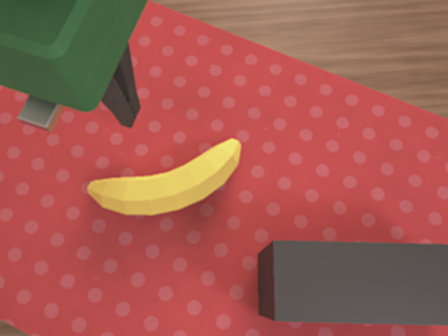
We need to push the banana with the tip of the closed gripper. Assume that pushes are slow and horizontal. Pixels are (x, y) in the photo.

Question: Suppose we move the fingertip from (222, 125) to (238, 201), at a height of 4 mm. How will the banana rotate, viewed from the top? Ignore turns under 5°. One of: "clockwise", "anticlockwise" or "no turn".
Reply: clockwise
